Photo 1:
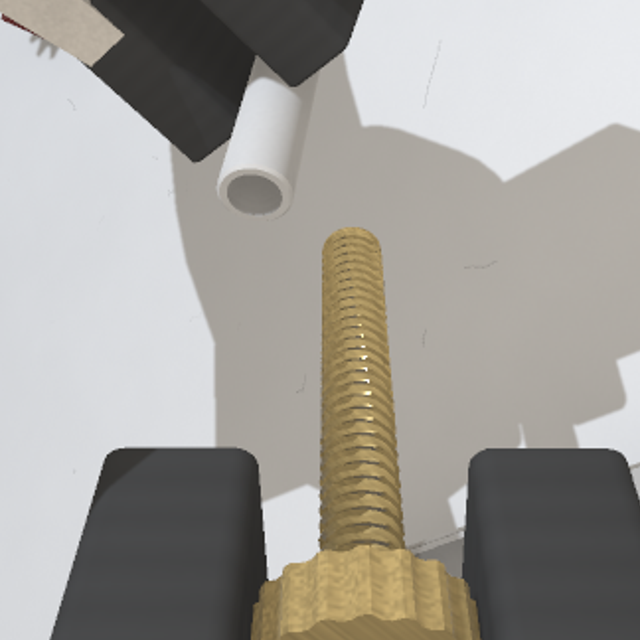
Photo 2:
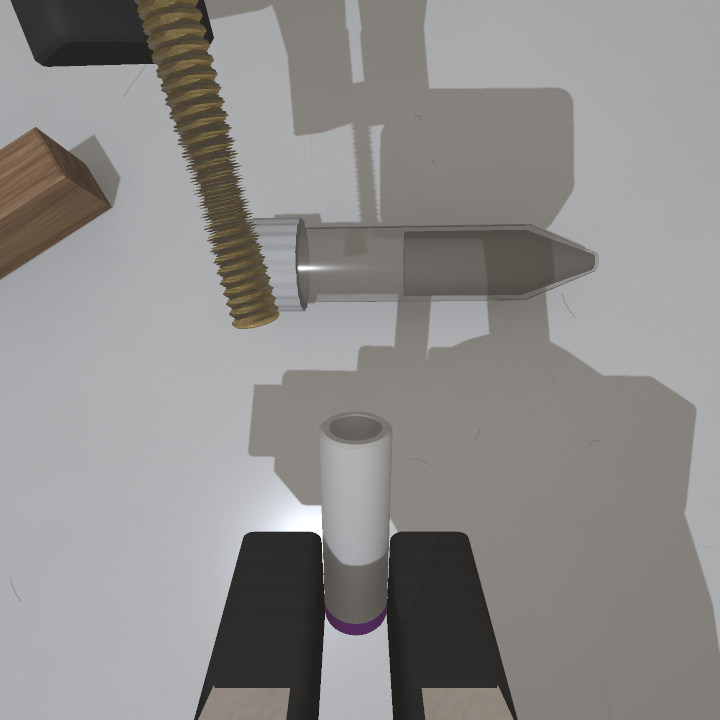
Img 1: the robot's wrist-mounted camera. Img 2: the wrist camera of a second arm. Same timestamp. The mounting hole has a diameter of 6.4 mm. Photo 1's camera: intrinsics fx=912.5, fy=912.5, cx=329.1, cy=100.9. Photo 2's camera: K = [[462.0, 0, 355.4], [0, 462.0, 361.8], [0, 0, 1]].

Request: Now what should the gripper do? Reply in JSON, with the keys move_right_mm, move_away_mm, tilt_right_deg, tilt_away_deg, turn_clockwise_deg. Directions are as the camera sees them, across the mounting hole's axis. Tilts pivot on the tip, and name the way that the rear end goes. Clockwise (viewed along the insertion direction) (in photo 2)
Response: {"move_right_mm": 11.4, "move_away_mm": -6.5, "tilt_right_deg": 11, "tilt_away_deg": 0, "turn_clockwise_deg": 0}
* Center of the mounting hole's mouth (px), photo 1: (254, 195)
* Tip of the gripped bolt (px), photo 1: (351, 249)
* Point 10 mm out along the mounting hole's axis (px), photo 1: (237, 260)
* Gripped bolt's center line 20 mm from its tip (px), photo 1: (357, 403)
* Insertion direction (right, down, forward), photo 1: [0.11, -0.60, 0.79]
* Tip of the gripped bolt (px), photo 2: (256, 321)
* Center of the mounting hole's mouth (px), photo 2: (355, 426)
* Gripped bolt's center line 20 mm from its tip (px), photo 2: (207, 143)
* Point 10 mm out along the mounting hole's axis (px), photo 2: (355, 349)
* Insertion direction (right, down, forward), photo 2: [0.00, 0.93, 0.36]
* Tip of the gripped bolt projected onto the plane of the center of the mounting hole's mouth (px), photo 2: (263, 407)
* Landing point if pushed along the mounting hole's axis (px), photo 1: (361, 170)
